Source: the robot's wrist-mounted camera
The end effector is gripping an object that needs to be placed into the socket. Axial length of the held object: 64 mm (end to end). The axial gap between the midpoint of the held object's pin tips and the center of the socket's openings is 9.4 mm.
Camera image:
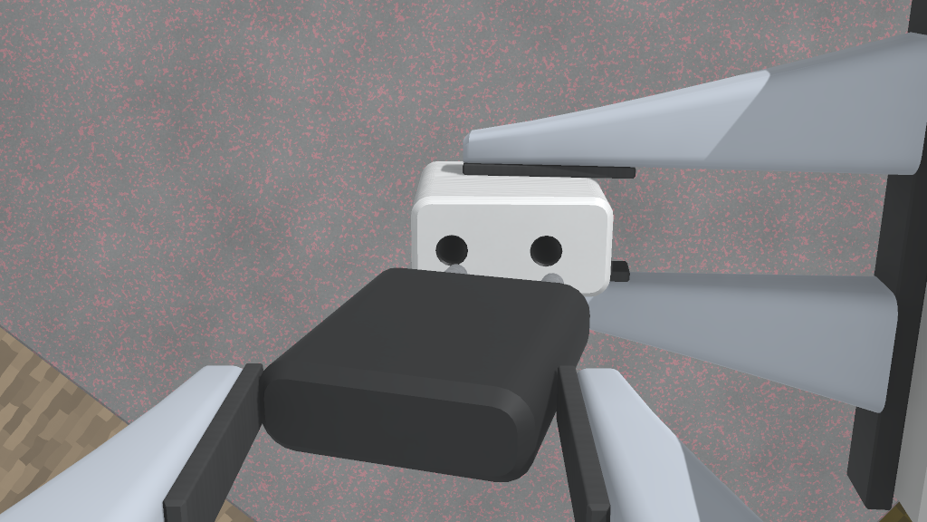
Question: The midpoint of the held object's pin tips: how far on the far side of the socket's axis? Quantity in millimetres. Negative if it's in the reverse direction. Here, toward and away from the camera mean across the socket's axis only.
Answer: 3
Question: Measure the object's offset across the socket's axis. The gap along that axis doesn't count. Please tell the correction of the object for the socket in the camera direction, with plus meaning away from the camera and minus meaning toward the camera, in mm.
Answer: -3 mm
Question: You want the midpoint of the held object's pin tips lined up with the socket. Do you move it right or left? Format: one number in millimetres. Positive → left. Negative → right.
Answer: 1
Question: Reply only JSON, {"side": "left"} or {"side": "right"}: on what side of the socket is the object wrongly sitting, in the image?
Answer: {"side": "right"}
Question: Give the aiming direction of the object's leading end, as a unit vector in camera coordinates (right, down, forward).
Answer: [0.29, -0.29, 0.91]
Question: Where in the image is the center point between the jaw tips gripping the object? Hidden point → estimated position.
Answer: [410, 390]
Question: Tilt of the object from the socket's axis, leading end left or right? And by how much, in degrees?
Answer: 16° right
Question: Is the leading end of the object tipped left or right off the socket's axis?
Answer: right
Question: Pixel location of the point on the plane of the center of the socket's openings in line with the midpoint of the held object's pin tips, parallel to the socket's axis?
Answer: [503, 263]
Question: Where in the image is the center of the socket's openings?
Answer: [498, 250]
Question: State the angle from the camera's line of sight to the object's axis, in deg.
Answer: 23
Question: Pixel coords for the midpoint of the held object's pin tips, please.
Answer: [504, 278]
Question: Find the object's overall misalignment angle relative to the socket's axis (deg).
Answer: 16
